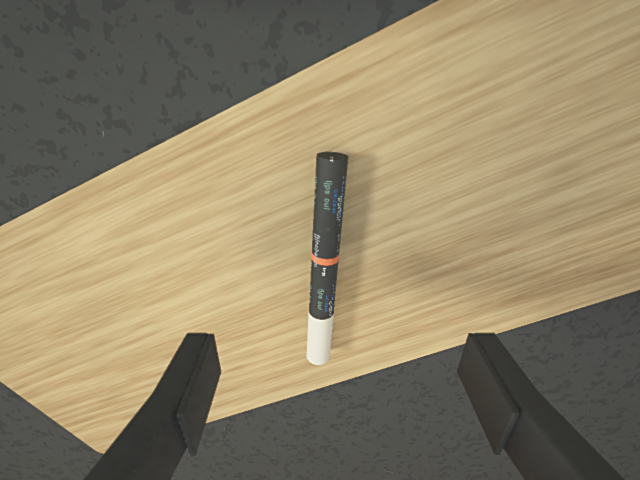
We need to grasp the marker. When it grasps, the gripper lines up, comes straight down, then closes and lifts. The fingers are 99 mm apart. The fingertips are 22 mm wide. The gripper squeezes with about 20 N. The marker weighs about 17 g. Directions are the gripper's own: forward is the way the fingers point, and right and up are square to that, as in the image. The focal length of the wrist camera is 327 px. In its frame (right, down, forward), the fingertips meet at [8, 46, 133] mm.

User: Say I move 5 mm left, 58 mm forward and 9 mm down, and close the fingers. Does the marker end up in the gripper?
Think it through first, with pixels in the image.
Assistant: Open fingertips: [238, 285] and [411, 285]
Their height above the table: 18 mm
Way in: clear.
Between the pads: nothing. They close 2 mm short of it.
Answer: No
